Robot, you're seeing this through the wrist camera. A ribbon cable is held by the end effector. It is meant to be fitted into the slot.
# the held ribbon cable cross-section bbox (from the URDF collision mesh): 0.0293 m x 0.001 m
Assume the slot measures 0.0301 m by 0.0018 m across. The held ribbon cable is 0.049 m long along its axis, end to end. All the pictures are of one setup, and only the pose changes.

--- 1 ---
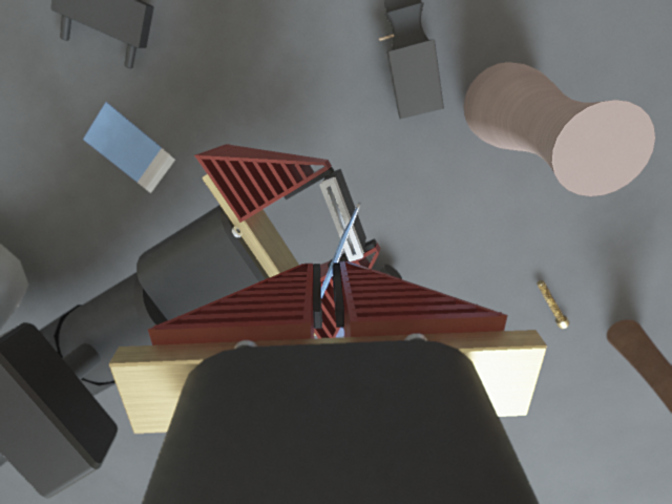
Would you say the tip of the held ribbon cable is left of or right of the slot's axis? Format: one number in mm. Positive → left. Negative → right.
-3.9

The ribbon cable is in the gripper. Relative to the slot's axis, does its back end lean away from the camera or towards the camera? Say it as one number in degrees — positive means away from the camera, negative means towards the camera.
-2.8

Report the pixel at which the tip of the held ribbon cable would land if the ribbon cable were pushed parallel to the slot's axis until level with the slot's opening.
(347, 234)

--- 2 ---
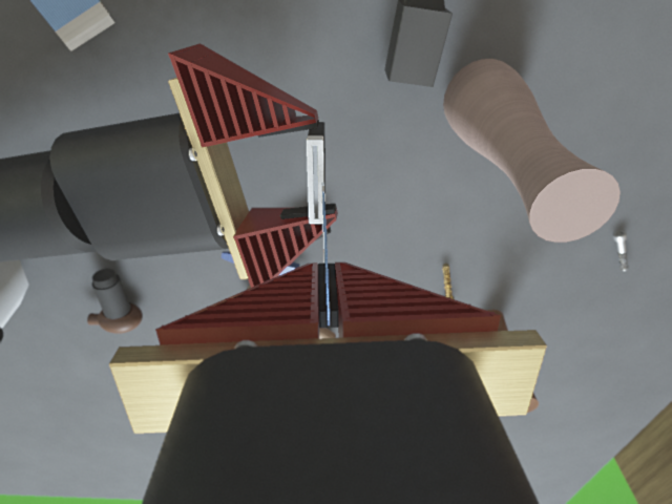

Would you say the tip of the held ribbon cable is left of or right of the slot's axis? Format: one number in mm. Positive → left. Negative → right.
-4.3

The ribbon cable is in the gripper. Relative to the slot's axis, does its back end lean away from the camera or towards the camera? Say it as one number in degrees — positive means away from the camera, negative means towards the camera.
-3.6

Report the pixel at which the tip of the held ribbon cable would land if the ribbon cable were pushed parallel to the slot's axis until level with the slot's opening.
(323, 214)

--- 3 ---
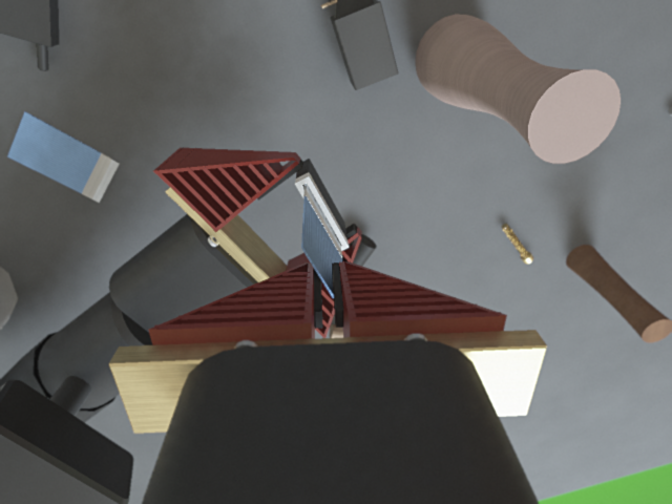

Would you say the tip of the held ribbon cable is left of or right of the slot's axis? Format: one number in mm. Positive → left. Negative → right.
-0.1

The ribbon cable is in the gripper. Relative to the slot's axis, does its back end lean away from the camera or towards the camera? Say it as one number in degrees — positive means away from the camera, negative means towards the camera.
0.1

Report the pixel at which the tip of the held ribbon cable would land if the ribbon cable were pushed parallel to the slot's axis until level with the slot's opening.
(323, 217)
